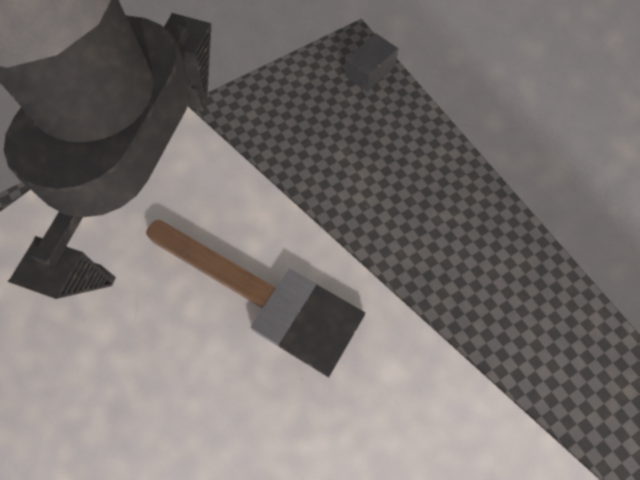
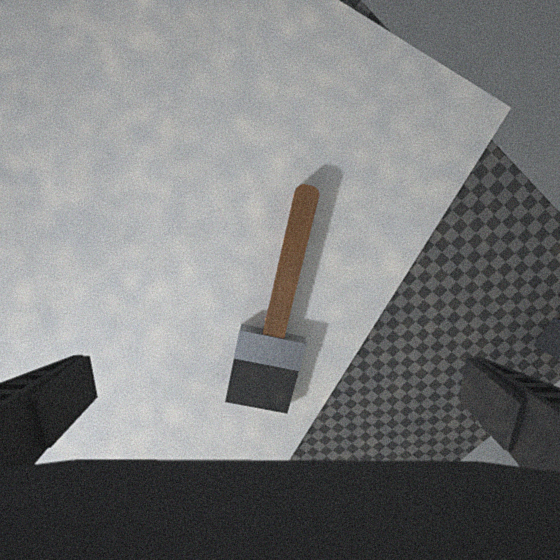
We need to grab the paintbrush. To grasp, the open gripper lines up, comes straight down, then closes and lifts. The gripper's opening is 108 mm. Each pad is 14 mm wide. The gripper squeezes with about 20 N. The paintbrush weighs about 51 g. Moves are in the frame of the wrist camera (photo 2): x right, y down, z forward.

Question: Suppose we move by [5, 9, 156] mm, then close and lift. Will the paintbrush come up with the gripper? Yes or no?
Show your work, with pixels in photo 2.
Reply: Open fingertips: [221, 324] and [350, 325]
Their height above the table: 6 mm
Way in: clear.
The fingers overlap it by 7 mm from their tips.
Width at the pads: 40 mm
Once gripped, the pads press on it about 10° from head-on.
Weight: about 51 g
Center of mass: [273, 332], 8 mm horizontally from the middle of where it's gripped
The pads can hold that.
Answer: Yes

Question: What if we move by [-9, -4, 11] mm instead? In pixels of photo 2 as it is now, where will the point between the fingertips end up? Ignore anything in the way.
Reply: [250, 354]

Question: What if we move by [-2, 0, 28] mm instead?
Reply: [273, 353]

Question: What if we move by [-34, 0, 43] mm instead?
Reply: [201, 344]

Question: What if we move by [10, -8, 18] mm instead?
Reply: [306, 337]
